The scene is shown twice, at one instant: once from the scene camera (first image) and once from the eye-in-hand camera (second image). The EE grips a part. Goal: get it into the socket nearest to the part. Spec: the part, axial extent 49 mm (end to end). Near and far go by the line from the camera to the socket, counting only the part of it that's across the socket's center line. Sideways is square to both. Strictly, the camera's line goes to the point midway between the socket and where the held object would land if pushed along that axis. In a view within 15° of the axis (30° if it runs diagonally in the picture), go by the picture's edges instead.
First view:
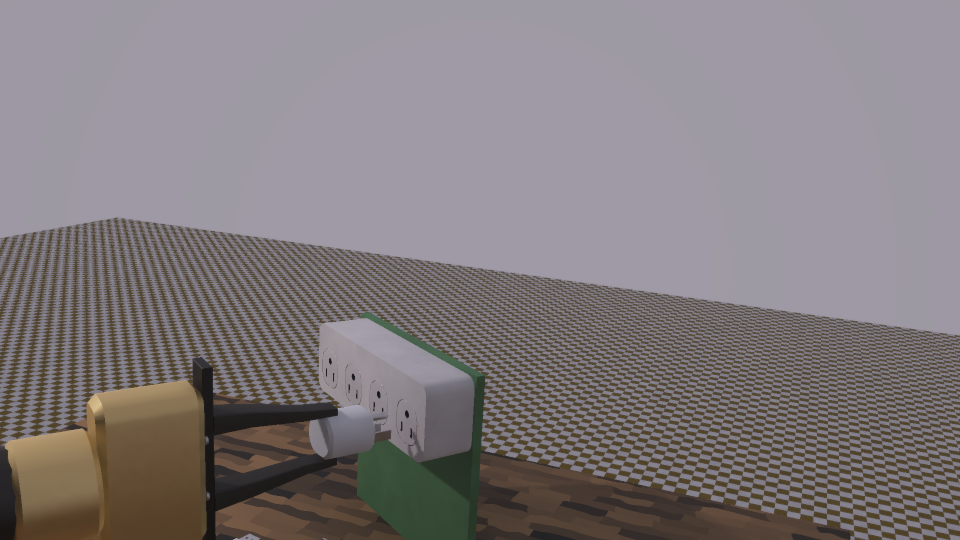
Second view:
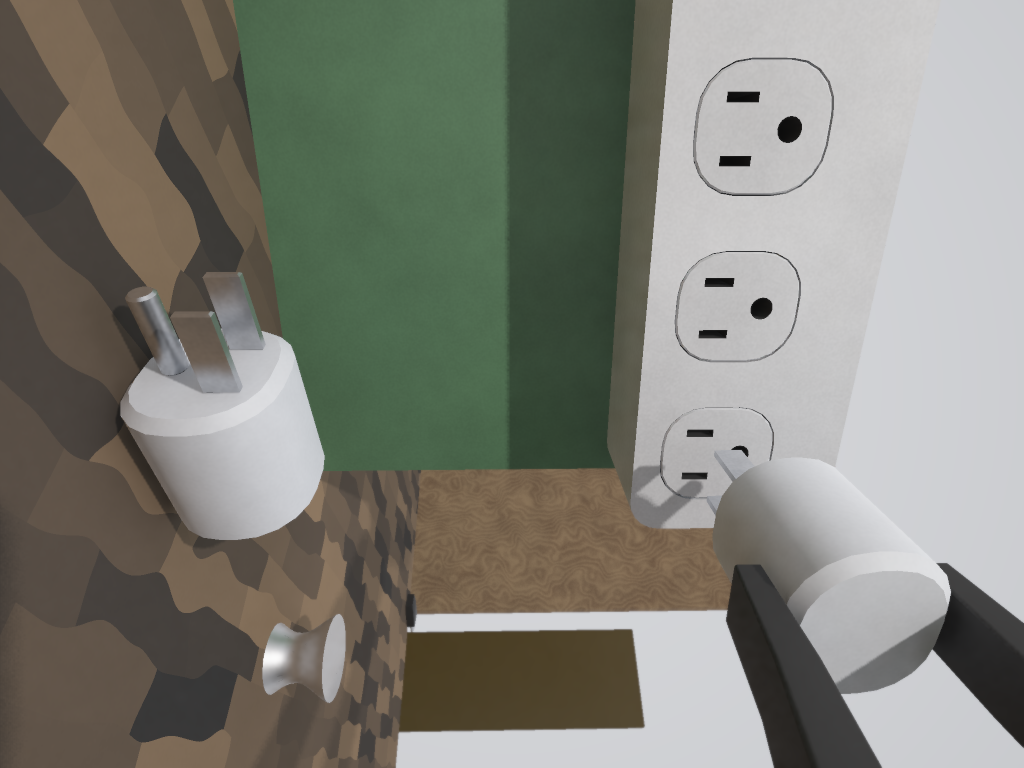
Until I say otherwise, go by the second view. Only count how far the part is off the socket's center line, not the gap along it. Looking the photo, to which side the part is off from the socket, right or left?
Right
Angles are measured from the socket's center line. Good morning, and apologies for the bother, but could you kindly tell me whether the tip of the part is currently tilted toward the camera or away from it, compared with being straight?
Toward
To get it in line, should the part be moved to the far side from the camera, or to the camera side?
To the far side from the camera, 0.8 mm.
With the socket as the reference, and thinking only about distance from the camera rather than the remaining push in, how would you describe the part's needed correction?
Further from the camera
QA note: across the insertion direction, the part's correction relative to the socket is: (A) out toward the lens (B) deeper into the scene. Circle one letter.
B
